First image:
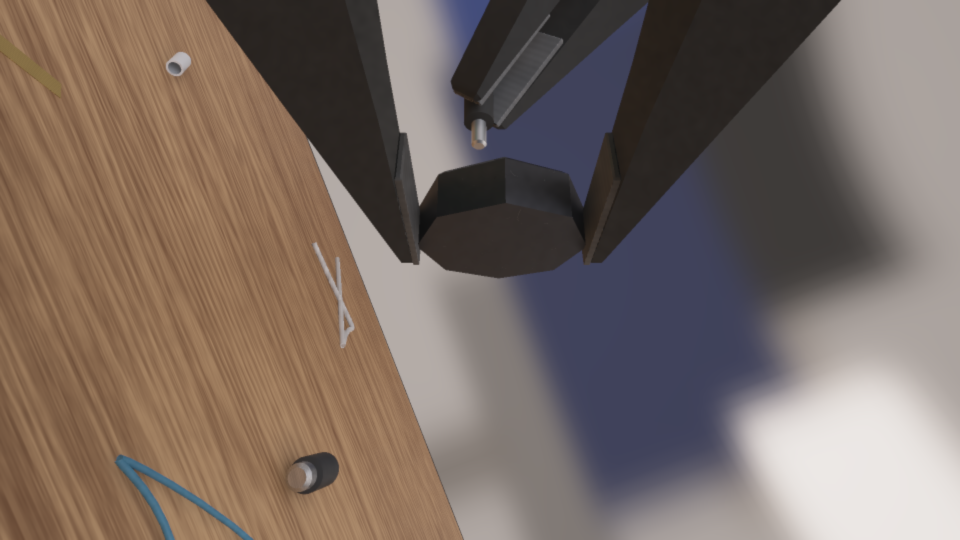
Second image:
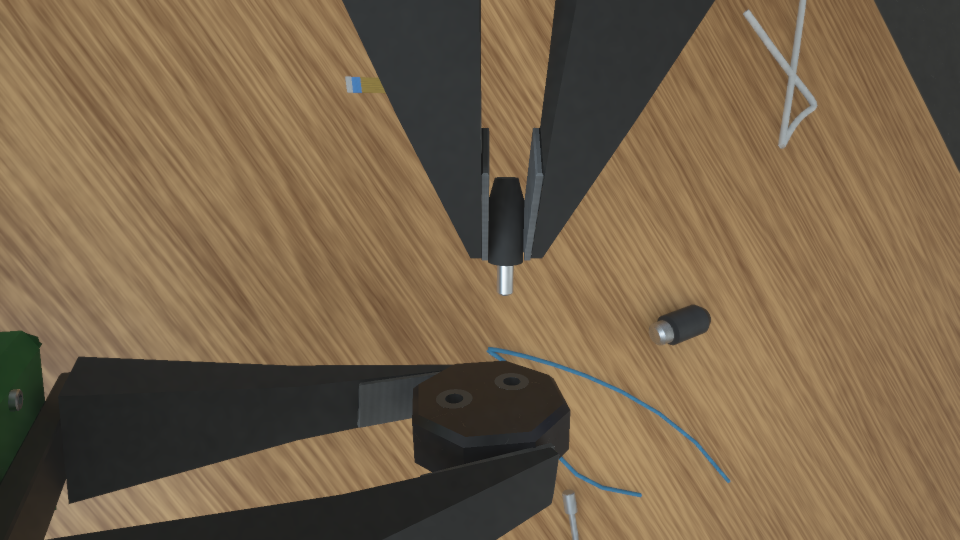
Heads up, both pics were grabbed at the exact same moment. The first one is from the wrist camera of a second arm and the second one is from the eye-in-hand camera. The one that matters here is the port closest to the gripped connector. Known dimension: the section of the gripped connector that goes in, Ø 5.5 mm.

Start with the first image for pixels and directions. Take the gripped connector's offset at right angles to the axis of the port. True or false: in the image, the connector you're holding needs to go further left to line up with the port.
False

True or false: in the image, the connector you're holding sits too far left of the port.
True

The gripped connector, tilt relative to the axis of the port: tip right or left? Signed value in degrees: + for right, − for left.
0
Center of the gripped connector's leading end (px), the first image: (479, 146)
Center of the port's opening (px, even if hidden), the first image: (491, 217)
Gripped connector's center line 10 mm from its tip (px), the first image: (478, 124)
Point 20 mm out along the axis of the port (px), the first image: (491, 168)
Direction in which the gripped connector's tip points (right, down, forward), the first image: [0.01, 0.91, -0.41]
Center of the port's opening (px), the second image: (511, 381)
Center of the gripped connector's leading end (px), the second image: (505, 294)
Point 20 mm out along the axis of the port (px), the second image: (511, 326)
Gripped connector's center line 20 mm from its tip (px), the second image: (505, 234)
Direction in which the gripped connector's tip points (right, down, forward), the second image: [0.00, 0.97, 0.26]
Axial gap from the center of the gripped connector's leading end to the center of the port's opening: 29.7 mm
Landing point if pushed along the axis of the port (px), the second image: (505, 375)
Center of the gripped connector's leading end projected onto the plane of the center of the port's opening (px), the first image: (478, 218)

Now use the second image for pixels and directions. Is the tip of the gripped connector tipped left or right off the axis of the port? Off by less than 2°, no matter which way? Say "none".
none

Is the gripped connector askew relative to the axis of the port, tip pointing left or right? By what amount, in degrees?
Left, 1°
